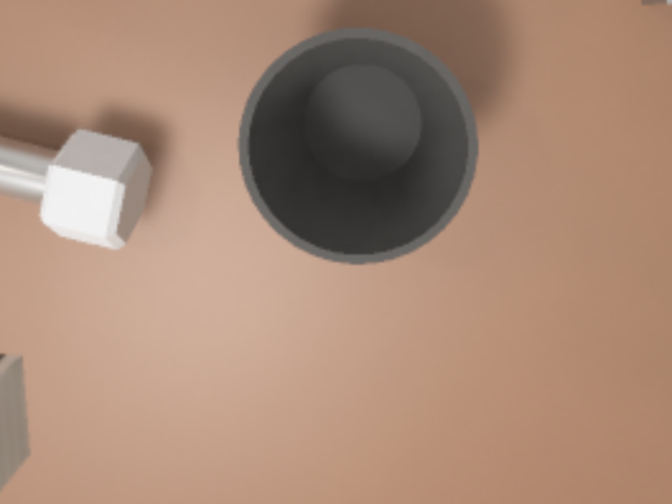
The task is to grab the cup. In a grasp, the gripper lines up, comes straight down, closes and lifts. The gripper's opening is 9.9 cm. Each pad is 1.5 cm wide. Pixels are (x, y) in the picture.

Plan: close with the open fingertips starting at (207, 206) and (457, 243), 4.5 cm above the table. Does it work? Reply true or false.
false
